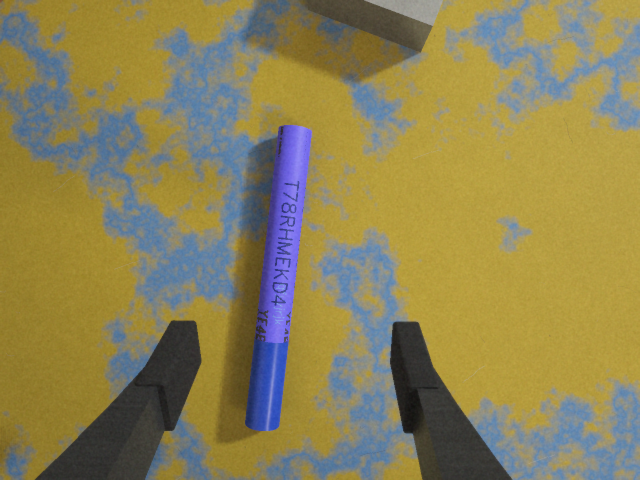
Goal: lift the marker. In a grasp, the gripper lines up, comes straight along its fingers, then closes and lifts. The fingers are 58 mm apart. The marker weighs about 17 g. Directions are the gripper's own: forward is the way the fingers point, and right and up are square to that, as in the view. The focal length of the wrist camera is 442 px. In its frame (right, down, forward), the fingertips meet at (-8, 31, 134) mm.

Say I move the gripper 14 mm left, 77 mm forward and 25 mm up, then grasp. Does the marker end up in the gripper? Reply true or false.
false

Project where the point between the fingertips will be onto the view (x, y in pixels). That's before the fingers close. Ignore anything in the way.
(273, 188)

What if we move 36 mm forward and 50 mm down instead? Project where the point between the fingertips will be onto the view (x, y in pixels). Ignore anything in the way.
(304, 386)

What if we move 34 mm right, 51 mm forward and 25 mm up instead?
(391, 207)

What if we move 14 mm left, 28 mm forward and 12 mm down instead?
(263, 322)
